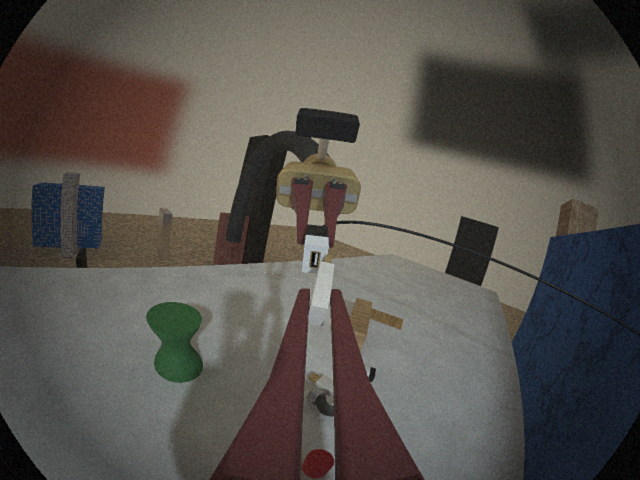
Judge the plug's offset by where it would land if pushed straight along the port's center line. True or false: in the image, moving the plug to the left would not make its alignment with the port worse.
True

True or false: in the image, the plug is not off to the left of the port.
True

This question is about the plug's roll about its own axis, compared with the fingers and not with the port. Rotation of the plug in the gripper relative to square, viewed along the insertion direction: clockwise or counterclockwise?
Clockwise

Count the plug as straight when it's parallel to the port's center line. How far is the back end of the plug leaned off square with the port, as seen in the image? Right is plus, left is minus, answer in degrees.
-7.1°

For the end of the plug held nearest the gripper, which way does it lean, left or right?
left
